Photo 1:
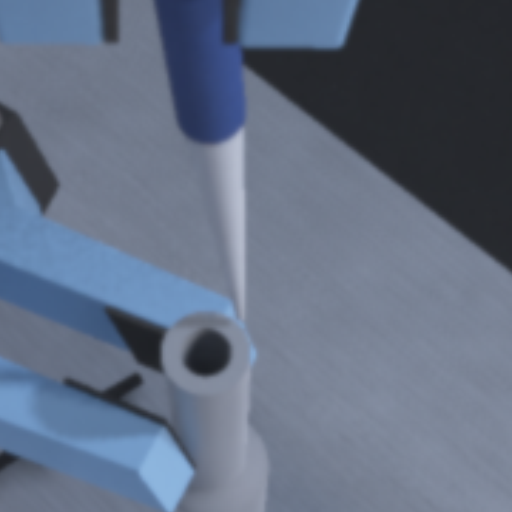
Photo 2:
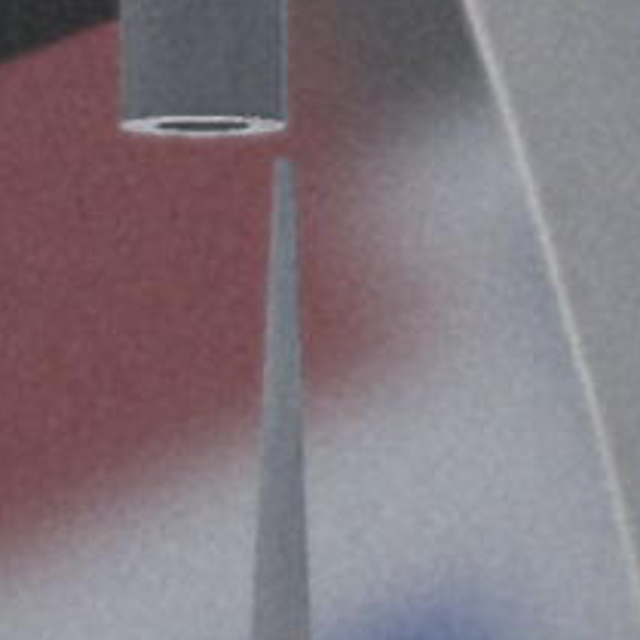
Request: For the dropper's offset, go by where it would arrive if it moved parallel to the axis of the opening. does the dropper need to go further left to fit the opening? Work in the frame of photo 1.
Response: yes
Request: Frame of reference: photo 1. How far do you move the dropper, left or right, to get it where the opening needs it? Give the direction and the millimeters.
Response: 4.5 mm left
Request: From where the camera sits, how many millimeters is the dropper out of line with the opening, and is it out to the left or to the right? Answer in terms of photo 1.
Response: 4.5 mm, to the right
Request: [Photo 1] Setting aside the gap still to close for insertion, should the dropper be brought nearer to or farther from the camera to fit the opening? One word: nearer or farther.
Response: nearer
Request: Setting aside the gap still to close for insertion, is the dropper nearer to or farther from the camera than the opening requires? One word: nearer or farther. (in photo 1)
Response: farther
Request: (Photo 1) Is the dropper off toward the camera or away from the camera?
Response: away from the camera
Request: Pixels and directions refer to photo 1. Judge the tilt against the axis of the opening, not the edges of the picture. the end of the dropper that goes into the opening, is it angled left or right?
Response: right
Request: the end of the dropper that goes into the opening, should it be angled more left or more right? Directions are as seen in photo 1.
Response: left
